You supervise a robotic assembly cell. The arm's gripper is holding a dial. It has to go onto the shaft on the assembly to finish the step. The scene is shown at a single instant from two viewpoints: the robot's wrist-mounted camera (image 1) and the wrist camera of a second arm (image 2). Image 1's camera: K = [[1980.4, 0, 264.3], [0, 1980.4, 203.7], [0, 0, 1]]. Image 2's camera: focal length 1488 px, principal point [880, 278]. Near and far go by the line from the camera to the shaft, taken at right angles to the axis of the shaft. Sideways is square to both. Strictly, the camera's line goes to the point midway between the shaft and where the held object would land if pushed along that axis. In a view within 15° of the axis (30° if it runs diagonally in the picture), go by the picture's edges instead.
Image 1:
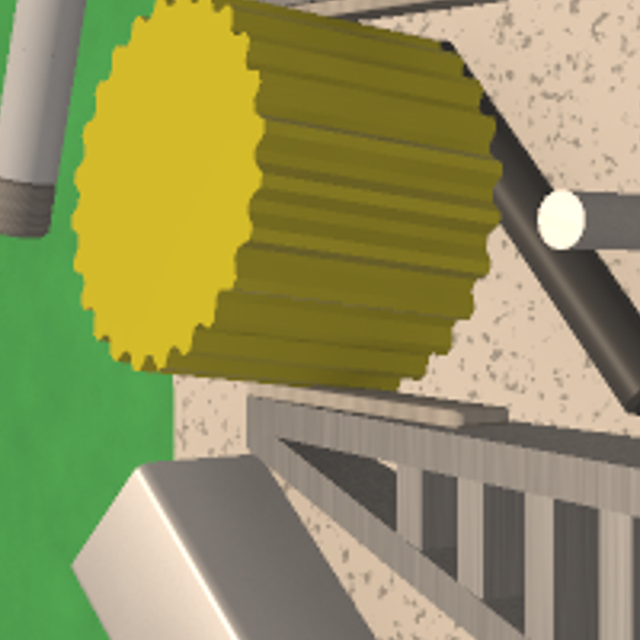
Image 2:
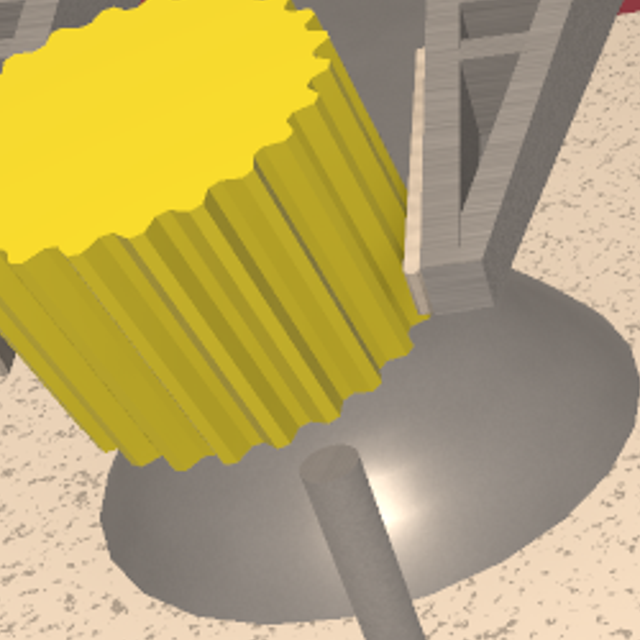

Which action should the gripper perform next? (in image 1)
Swing the dial's tail end 5.9° toward the bottom of the picture and 10.6° toward the viewer, pivoting on its leading end. Move the dial 3.4 mm toward the viewer. Then push it straight on.
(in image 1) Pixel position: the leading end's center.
[387, 214]
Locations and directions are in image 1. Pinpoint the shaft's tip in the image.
[561, 219]
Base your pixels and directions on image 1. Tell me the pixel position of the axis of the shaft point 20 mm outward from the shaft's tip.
[396, 214]
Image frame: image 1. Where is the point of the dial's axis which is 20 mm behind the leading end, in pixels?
[169, 179]
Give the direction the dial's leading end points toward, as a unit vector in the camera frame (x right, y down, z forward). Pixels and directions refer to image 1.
[0.84, 0.13, 0.52]
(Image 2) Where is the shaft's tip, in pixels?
[329, 463]
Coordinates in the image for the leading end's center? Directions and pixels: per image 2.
[258, 320]
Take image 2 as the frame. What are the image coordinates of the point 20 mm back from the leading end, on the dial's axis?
[126, 120]
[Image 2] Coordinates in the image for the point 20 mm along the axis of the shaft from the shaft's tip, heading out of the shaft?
[255, 269]
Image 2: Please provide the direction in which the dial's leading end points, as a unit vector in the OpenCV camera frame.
[0.15, 0.69, 0.70]
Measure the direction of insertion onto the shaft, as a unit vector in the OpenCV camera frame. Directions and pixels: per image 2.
[0.08, 0.83, 0.56]
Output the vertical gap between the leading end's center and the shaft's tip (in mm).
17.5 mm
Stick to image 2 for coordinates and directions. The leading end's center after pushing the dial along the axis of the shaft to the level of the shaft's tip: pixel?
[323, 489]
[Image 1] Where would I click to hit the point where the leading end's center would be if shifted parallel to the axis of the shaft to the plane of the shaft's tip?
[530, 218]
